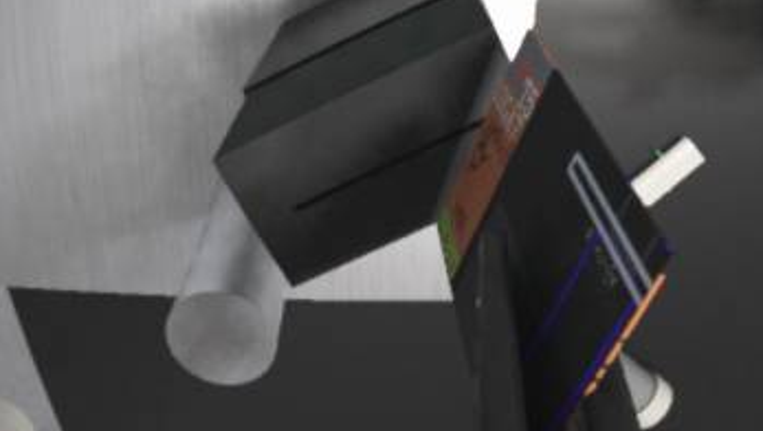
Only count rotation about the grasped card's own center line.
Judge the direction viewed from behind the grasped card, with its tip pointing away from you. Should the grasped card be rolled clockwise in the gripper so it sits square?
no

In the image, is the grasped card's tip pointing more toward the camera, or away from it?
away

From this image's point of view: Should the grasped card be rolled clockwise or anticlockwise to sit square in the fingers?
anticlockwise

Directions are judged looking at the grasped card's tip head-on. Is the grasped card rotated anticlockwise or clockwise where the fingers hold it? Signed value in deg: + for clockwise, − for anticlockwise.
-27.1
